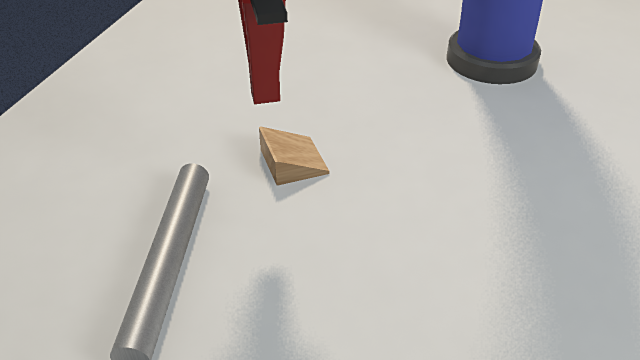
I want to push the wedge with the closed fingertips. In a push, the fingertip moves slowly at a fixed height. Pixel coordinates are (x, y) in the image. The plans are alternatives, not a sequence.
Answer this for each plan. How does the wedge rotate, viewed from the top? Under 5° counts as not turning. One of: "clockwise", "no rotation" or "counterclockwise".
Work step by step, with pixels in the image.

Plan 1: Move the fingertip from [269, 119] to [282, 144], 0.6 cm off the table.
Center of mass: [287, 155]
Looking along the push, its line passes 0.1 cm left of the center of mass.
That leaves almost no lever to turn it.
Answer: no rotation

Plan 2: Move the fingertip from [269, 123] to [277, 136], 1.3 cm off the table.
Center of mass: [287, 155]
The line of the push goes through the center of mass.
That leaves almost no lever to turn it.
Answer: no rotation
